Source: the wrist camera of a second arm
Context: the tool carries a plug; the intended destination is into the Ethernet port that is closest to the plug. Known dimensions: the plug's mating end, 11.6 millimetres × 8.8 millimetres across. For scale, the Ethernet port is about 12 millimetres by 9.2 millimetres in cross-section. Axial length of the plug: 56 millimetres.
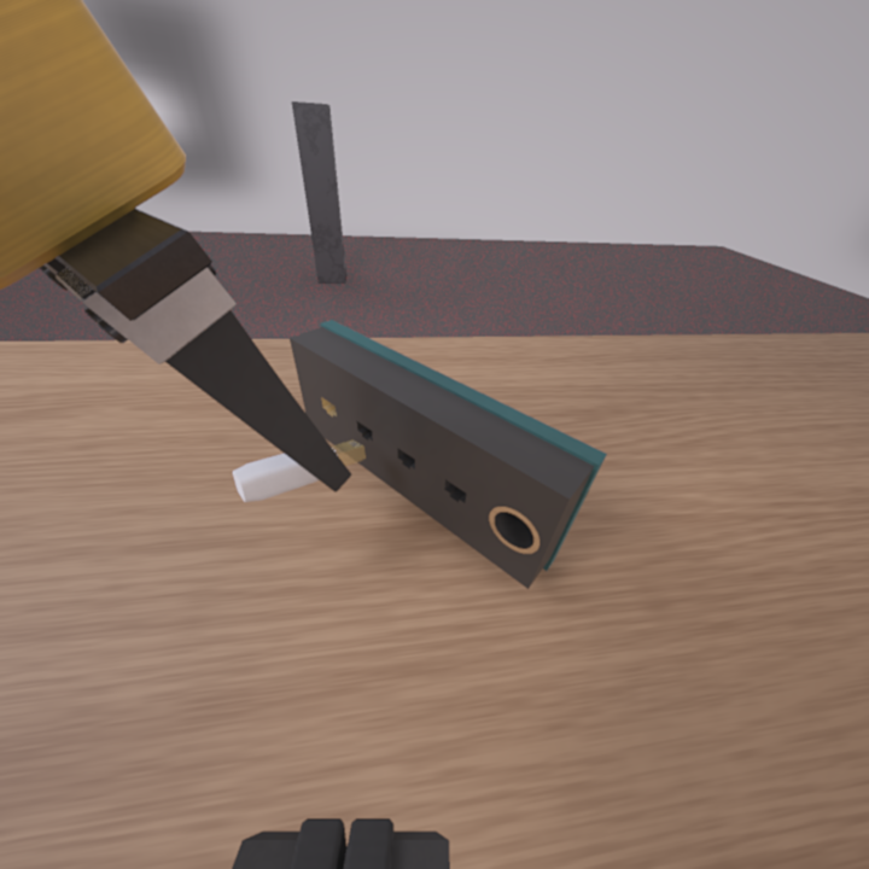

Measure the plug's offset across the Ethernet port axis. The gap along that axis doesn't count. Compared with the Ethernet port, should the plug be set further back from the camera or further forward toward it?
Further back
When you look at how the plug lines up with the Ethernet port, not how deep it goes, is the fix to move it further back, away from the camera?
Yes
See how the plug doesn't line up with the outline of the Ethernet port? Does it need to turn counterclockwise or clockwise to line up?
clockwise
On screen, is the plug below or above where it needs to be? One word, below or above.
below
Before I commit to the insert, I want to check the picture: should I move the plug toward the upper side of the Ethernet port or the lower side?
Move it toward the upper side in the picture.
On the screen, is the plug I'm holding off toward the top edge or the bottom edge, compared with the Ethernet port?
bottom
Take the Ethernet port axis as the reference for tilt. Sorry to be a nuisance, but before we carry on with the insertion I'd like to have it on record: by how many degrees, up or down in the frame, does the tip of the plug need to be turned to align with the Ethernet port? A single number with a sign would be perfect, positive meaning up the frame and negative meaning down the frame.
+14°
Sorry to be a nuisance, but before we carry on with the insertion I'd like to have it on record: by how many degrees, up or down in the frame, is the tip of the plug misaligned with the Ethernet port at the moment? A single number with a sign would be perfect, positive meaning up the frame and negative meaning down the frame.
-14°
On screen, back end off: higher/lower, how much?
Higher, 14°
